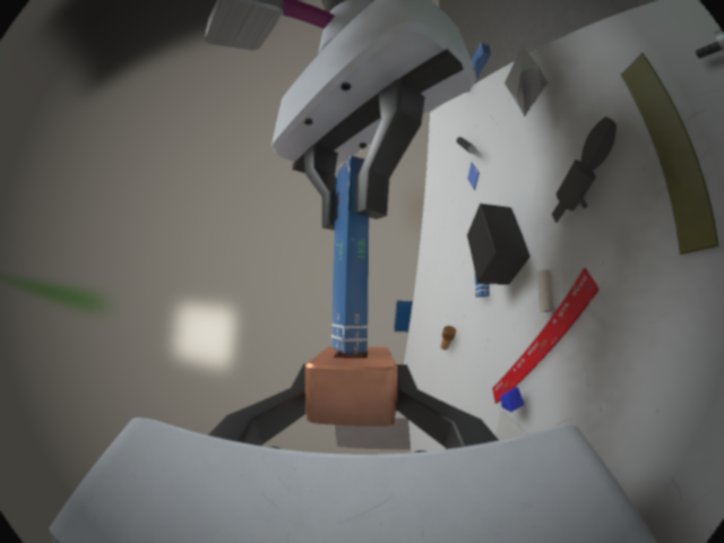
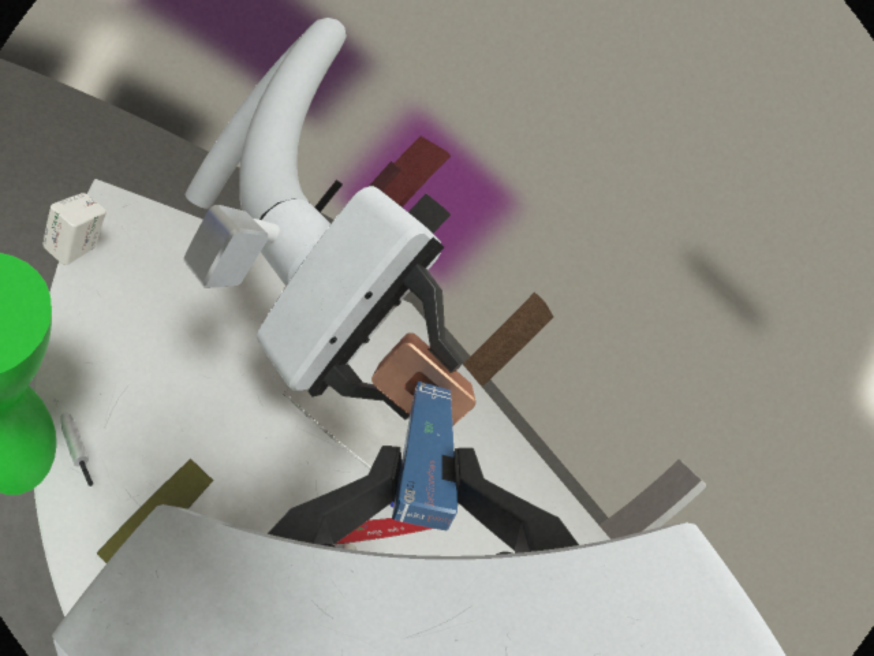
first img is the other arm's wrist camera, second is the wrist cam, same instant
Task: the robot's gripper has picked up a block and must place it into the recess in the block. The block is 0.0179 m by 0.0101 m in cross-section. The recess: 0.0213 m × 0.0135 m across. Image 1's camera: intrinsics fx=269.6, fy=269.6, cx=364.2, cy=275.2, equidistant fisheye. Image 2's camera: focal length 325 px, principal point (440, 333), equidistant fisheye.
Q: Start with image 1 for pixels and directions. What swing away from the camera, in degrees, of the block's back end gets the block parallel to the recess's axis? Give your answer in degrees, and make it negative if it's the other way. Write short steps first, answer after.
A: Tip at (348, 351)
50 mm back along its center line: (350, 237)
If it were straight, that would be at (350, 237)
The difference has a component of 0.1 px farther from the camera
At about 0.6 px/mm, that's 0.1 / 0.6 = 0.2 mm
Its back end leans asin(0.2 / 50) = 0° that way
Answer: 0
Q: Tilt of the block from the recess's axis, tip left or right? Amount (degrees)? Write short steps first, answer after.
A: Tip at (348, 351)
50 mm back along its center line: (350, 237)
If it were straight, that would be at (350, 237)
The difference has a component of 0.0 px right
At about 2.25 px/mm, that's 0.0 / 2.25 = 0.0 mm
Its back end leans asin(0.0 / 50) = 0° that way
Answer: 0°
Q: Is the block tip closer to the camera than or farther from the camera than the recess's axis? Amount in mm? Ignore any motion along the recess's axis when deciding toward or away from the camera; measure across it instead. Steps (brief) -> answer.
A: Image 1: tip at (348, 351), recess at (351, 354)
Image 2: tip at (431, 393), recess at (425, 391)
Let g be the gap along the axis, d the offset away from image 1's camera, and s the offset to the right in image 1
s ≈ -1.3 mm
In image 1 it looks 1.1 mm out along the axis: 0.99 g + 0.16 d = 1.1
In image 2 it looks 3.4 mm across the axis (right is positive): 0.85 d - 0.52 s = 3.4
Solving: g = 0.6 mm, d = 3.2 mm
Answer: Farther, 3.2 mm
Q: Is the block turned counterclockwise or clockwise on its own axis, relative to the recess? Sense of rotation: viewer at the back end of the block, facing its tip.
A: Counterclockwise
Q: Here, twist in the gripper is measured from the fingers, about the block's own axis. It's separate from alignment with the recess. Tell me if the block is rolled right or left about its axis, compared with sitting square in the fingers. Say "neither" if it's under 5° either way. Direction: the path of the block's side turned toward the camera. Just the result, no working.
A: Left
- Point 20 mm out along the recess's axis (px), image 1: (352, 306)
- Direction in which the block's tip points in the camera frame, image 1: [-0.01, 0.99, -0.13]
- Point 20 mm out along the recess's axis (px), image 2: (423, 409)
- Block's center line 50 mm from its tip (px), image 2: (428, 448)
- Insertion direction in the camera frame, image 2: [0.01, -0.26, 0.97]
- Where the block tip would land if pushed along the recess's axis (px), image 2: (431, 392)
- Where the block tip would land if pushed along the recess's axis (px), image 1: (348, 352)
